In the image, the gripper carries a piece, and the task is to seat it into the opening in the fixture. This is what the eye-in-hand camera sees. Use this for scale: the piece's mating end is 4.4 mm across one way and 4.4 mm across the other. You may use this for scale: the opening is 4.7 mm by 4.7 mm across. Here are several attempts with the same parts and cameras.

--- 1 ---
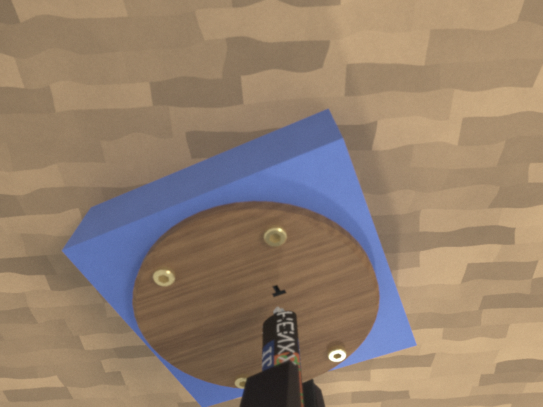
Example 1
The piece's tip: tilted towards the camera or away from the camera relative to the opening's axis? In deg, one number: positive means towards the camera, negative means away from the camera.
0

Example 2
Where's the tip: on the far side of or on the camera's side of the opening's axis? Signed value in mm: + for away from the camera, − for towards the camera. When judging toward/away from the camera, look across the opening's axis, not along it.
3.7
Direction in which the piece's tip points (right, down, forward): [-0.01, -0.52, 0.85]

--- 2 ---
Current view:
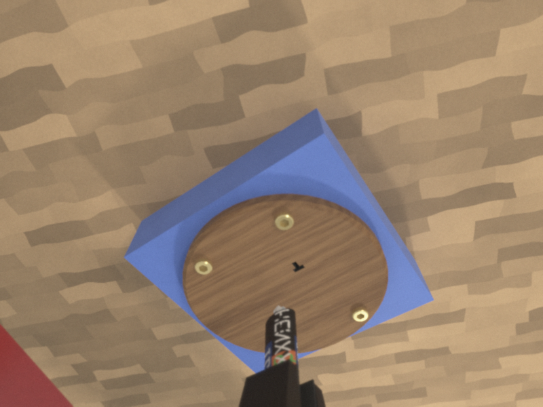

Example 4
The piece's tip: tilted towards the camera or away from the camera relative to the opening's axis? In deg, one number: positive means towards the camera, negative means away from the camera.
1

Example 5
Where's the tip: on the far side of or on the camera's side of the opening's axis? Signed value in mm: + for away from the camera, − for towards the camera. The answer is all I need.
-8.1
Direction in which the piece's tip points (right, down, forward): [0.01, -0.54, 0.84]

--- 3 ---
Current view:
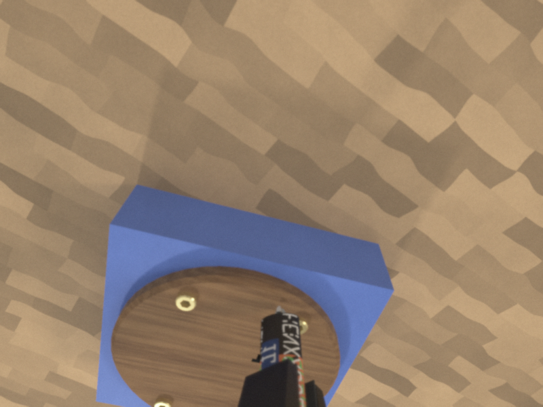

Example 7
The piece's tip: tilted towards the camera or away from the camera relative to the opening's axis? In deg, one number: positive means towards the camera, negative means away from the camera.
1

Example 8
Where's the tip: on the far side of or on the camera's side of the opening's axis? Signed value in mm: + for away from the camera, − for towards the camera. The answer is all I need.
-27.4
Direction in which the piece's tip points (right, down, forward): [0.00, -0.53, 0.85]

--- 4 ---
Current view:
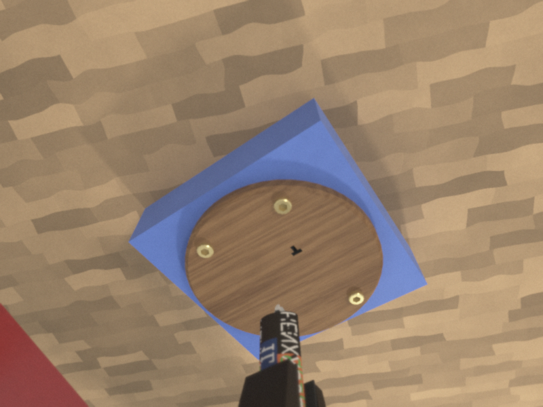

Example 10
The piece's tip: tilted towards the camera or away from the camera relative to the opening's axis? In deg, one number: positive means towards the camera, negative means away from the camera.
1

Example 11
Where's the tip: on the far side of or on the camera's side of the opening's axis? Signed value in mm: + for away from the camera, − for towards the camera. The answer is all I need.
-7.0
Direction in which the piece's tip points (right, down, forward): [-0.01, -0.54, 0.84]

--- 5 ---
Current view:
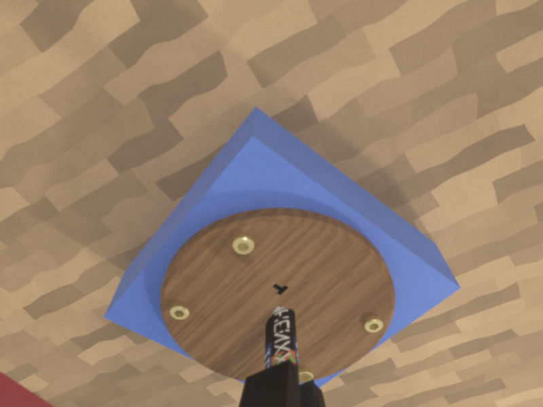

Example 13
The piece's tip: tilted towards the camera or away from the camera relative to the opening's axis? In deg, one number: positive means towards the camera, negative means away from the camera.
0

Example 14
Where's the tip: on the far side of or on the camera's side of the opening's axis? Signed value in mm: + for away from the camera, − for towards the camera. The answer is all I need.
0.0
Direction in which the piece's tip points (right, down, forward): [0.00, -0.53, 0.85]

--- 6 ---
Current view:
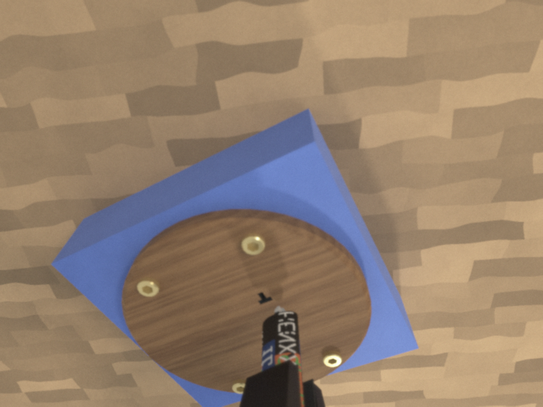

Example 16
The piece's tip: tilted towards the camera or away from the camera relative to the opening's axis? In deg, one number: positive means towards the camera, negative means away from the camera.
-1

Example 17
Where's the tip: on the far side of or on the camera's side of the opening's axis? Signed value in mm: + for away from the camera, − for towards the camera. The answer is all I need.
2.9
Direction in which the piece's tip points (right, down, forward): [0.00, -0.53, 0.85]

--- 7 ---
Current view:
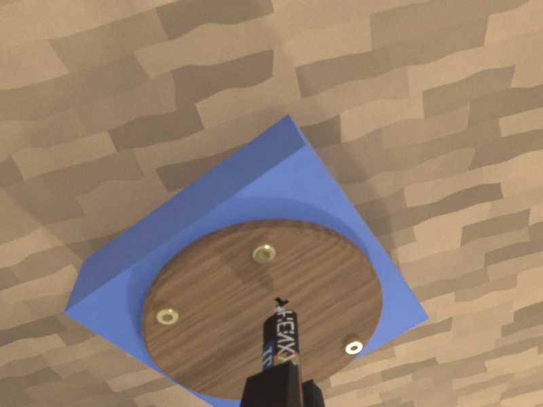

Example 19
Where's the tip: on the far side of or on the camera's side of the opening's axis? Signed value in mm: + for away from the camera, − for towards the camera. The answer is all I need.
-1.2
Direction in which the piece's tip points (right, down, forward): [0.00, -0.53, 0.85]

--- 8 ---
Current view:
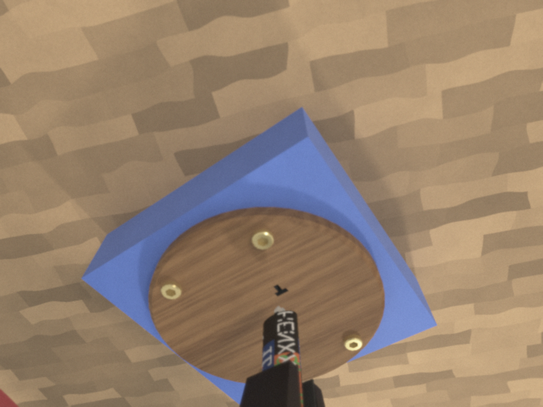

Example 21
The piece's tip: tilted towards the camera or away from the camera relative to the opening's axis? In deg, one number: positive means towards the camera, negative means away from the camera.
0

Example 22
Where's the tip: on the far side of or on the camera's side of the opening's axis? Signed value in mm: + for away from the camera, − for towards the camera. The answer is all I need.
0.0
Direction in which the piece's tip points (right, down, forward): [0.00, -0.53, 0.85]
